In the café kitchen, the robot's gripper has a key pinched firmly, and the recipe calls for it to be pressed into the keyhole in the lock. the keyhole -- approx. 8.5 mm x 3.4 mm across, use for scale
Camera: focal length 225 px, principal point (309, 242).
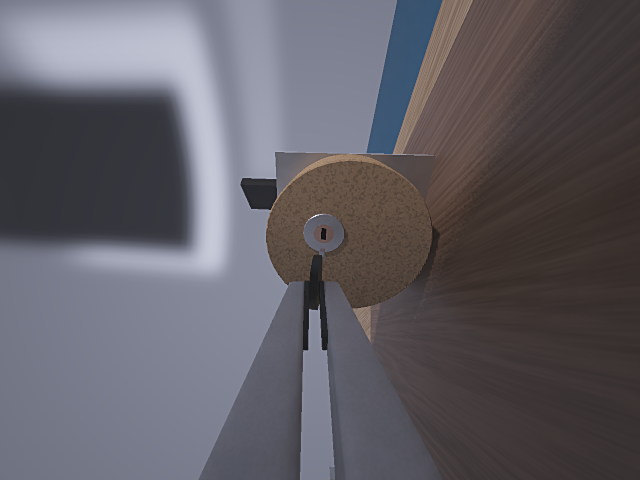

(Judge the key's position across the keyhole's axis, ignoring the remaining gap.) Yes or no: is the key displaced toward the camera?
No

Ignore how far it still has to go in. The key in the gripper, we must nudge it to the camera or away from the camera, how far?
To the camera, 6.9 mm.

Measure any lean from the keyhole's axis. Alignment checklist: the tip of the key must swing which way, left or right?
left

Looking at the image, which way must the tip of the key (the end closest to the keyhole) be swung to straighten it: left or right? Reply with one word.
left

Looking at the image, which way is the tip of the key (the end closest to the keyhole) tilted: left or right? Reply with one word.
right
